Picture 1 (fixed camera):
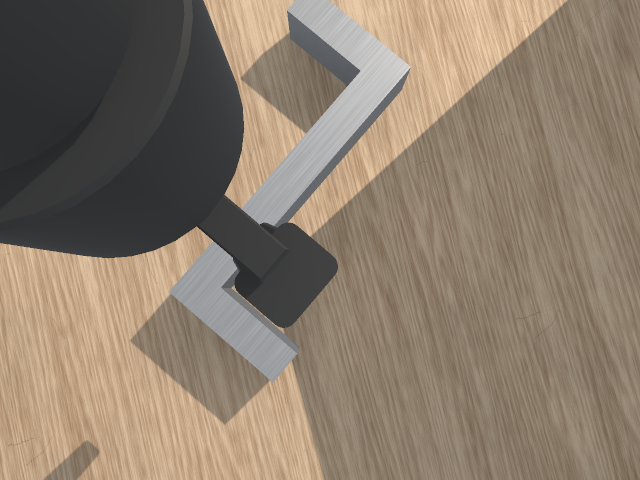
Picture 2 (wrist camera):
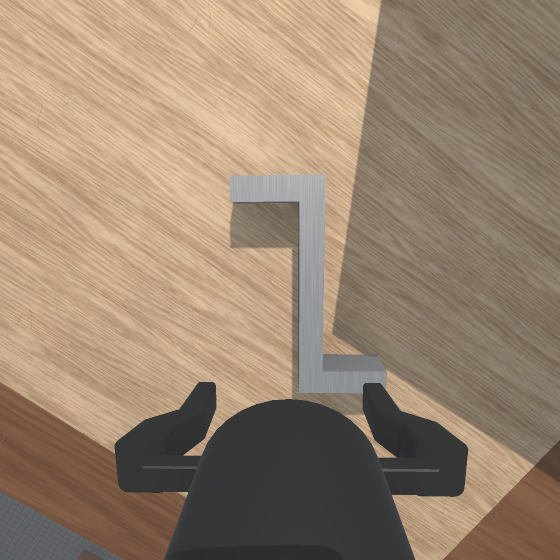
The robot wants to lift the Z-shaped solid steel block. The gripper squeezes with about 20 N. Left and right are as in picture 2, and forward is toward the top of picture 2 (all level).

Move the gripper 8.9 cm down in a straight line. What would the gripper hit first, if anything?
Nothing
